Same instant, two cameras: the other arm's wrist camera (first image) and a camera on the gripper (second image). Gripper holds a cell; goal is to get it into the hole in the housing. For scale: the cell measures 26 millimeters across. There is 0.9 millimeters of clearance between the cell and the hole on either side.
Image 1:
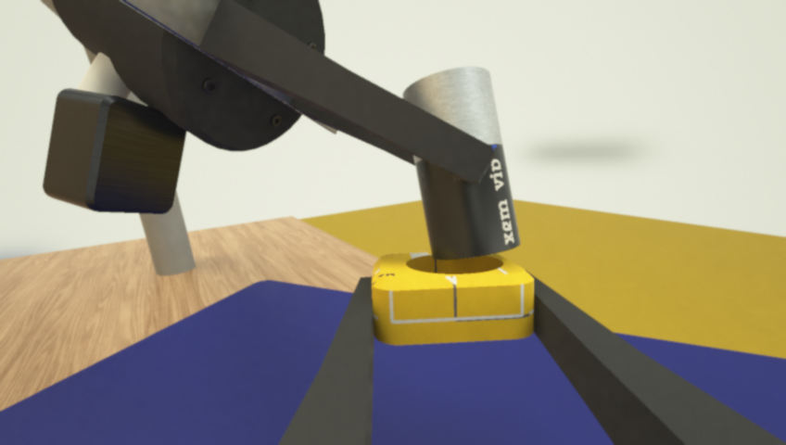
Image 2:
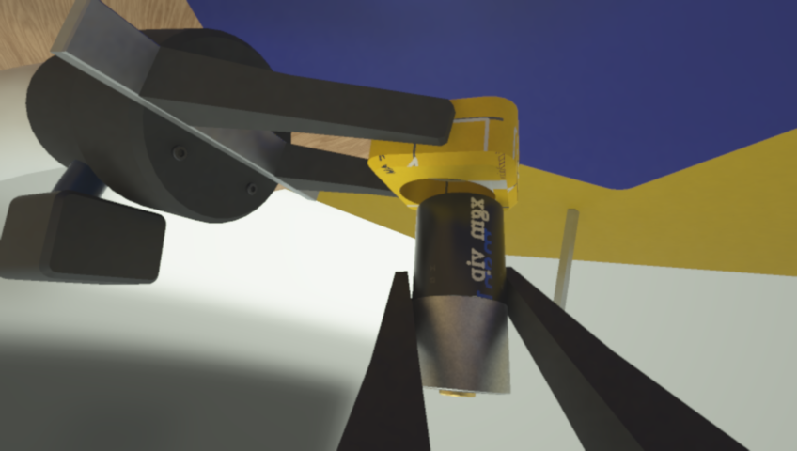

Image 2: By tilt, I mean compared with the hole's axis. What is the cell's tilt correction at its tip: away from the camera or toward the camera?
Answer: The tip needs 9° toward the camera.

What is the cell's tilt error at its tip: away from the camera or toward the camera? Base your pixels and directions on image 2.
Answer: The tip is off by 9° away from the camera.

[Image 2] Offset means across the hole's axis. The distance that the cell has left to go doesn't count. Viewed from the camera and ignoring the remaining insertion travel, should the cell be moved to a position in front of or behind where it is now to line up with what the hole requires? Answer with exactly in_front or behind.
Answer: in_front

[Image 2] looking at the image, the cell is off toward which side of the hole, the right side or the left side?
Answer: the right side

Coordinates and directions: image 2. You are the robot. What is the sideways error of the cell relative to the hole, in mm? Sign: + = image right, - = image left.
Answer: +4.1 mm

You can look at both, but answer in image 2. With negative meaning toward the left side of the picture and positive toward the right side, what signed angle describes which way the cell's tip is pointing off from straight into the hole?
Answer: -3°

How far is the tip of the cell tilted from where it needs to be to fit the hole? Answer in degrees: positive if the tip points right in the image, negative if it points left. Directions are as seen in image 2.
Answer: -3°
